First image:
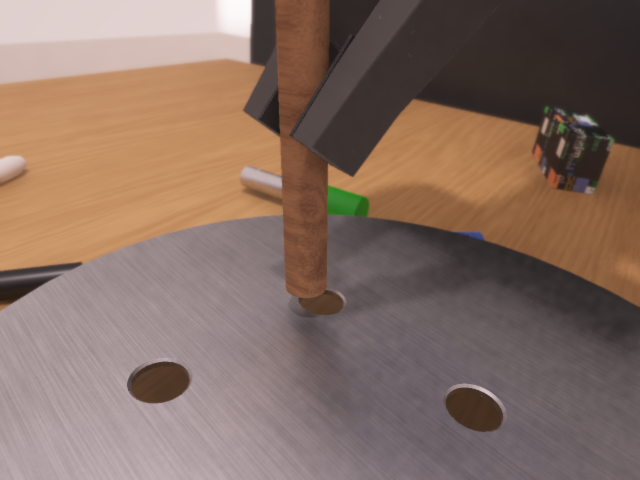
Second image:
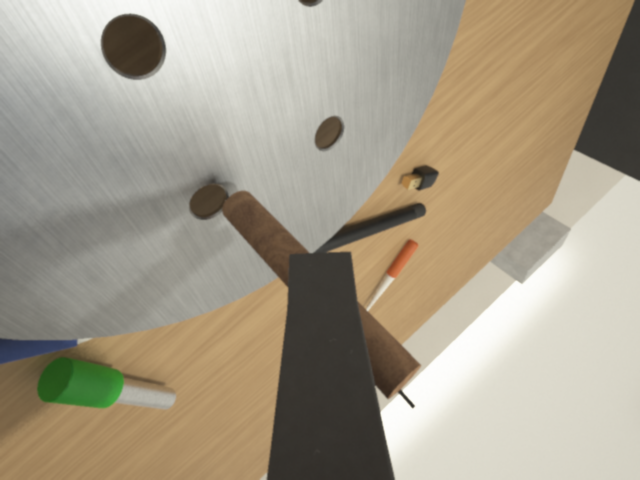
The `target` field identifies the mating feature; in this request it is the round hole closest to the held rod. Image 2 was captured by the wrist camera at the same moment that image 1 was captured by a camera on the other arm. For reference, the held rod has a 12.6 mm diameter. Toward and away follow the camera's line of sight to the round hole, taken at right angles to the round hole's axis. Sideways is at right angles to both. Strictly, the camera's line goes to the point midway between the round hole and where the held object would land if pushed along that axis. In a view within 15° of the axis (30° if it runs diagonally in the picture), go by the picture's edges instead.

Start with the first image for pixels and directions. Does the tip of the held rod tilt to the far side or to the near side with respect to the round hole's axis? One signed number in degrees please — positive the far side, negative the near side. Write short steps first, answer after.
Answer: If it were straight, the held rod would be seen about 56° from end-on
It's seen about 57° from end-on
Its back end leans 57 - 56 = 1° to the far side, so its tip points to the near side
Answer: -1

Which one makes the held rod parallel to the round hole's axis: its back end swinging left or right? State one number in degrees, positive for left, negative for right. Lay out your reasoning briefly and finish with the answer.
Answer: Tip at [306, 286]
50 mm back along its center line: [304, 122]
If it were straight, that would be at [320, 124]
The difference has a component of 16.3 px left
At about 3.9 px/mm, that's 16.3 / 3.9 = 4.2 mm
Its back end leans asin(4.2 / 50) = 5° that way, so its tip points right
Answer: -5

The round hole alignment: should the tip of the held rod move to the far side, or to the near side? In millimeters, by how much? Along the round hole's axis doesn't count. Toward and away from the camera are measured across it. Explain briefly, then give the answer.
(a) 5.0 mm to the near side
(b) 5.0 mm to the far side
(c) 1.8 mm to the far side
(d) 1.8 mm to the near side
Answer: The first image: tip at [306, 286], round hole at [322, 300]
The second image: tip at [237, 205], round hole at [209, 202]
Let g be the gap along the axis, d the offset away from the first image's camera, and s the offset to the right in the first image
s ≈ -5.4 mm
In the first image it looks 3.6 mm out along the axis: 0.81 g + 0.58 d + 0.01 s = 3.6
In the second image it looks 7.1 mm across the axis (right is positive): -0.83 d - 0.55 s = 7.1
Solving: g = 8.1 mm, d = -5.0 mm
Answer: b
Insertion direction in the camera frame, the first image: [-0.08, 0.87, 0.49]
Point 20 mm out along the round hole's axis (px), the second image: [235, 234]
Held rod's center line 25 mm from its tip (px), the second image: [278, 248]
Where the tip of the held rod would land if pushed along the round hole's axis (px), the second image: [227, 193]
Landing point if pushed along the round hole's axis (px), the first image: [304, 307]

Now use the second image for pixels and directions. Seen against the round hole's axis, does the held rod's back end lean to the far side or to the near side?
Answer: Far side

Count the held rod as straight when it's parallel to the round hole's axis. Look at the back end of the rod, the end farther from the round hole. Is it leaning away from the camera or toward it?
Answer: Away
